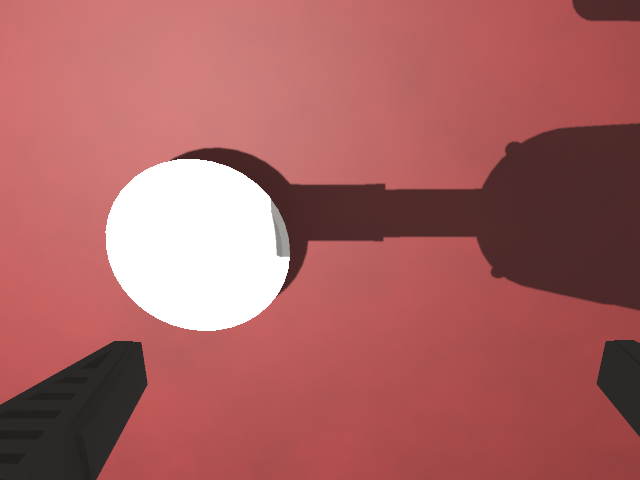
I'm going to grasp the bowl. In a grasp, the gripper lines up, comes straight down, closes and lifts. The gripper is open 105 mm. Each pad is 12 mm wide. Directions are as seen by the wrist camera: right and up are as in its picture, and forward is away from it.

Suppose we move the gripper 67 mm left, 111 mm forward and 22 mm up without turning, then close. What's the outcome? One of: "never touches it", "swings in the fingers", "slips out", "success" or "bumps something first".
never touches it

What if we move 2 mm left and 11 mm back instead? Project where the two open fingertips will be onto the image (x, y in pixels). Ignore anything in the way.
(114, 376) and (618, 375)

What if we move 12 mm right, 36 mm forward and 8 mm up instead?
(225, 309) and (574, 308)

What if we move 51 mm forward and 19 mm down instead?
(198, 380) and (513, 380)

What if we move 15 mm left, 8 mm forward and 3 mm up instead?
(95, 342) and (521, 341)
